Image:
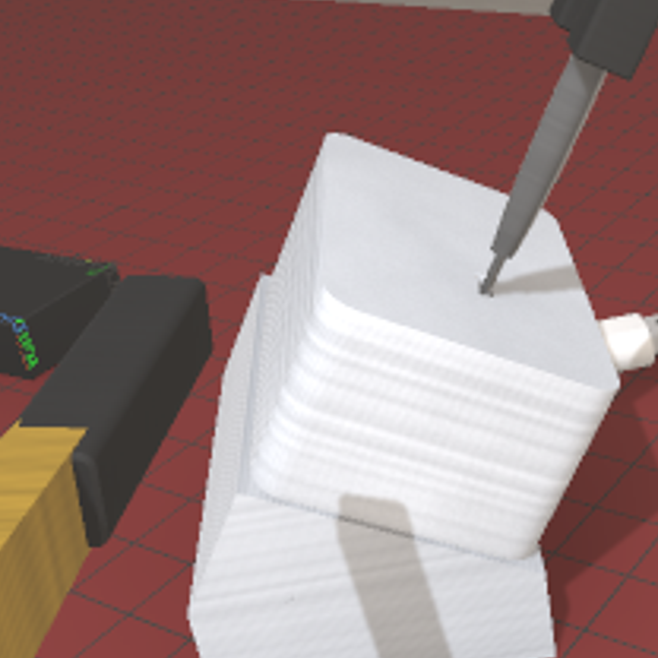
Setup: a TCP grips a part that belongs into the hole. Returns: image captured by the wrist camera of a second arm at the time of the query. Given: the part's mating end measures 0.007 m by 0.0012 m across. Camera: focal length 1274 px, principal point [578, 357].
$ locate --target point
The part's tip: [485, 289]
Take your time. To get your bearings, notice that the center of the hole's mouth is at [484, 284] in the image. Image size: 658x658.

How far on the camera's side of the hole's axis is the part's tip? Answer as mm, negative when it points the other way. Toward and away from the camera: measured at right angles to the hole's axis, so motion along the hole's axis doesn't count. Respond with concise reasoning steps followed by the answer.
Tip at [485, 289], hole at [484, 284]
Gap along the axis ≈ 0.2 mm
Pushed straight in, it lands at [485, 290]
Its miss has a component of 4.7 px closer to the camera
Scale that way ≈ 2.03 px/mm
Offset = 4.7 / 2.03 = 2.3 mm
=> +2.3

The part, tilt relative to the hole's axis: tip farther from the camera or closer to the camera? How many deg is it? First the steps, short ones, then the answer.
If it were straight, the part would be seen about 69° from end-on
It's seen about 69° from end-on
Its tail end leans 69 - 69 = 0°
=> 0 deg
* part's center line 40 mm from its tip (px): [579, 85]
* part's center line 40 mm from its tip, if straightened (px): [579, 85]
